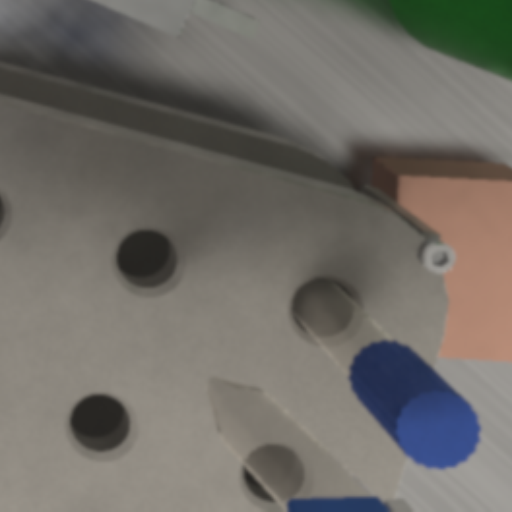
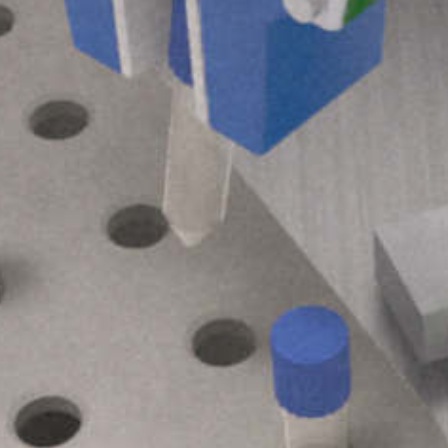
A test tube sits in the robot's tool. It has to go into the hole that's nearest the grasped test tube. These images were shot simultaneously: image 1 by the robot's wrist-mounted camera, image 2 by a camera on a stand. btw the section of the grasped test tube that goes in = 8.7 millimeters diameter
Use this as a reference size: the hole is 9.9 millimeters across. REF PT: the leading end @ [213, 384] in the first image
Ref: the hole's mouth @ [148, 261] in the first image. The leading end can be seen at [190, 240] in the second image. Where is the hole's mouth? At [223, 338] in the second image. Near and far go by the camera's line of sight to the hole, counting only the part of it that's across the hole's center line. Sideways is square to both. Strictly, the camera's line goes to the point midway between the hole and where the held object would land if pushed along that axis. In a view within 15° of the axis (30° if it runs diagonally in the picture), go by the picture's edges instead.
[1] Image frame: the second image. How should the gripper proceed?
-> Tilt the test tube's tail end 7° left and 8° to the far side, pivoting on its leading end. Shift the test tube 3.3 mm right and 3.1 mm to the far side. Then push it straight in.
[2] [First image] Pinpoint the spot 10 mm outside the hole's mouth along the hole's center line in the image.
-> [170, 293]
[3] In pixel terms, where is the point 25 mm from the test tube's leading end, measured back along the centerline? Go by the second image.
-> [202, 134]
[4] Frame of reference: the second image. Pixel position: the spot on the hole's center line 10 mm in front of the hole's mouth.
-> [219, 294]
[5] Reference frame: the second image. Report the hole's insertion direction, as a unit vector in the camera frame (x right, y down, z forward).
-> [-0.07, 0.71, 0.70]
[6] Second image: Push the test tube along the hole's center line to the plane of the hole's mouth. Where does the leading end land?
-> [203, 355]
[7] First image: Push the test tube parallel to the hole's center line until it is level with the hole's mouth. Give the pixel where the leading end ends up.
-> [151, 288]
